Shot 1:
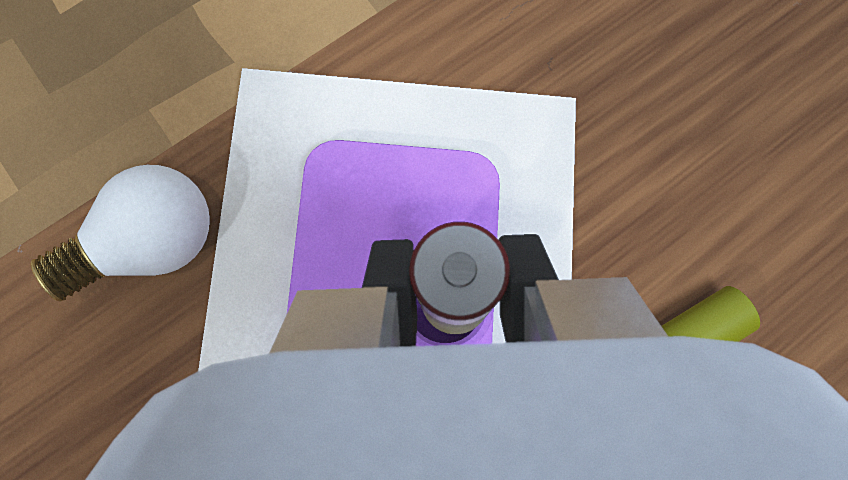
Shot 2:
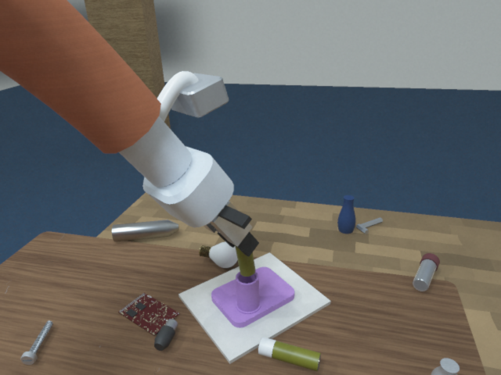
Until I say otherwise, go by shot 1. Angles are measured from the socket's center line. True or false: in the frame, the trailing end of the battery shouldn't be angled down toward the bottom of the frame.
True

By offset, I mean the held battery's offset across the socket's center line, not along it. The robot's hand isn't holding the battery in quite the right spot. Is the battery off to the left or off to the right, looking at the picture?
It's off to the right.

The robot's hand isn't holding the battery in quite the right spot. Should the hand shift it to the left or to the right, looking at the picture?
It should shift it to the left.

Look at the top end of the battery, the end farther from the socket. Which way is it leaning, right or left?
Left

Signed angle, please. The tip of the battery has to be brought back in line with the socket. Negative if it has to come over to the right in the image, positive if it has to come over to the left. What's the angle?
5°
